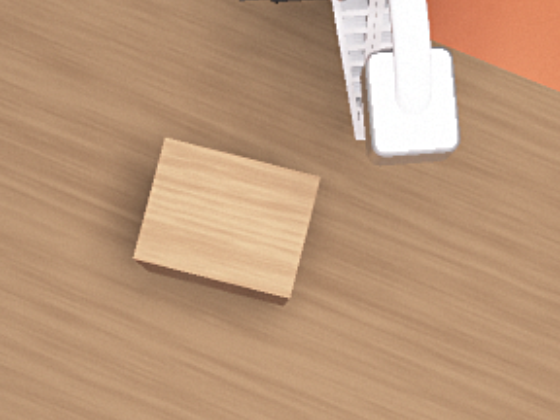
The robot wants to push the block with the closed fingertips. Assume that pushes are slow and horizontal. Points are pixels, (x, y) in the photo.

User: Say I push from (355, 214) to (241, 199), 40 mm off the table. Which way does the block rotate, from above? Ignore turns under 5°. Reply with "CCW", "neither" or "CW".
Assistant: CCW

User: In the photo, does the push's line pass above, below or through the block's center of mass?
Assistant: Above it

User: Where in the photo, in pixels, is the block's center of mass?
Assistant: (228, 227)

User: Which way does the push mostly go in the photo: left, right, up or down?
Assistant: left
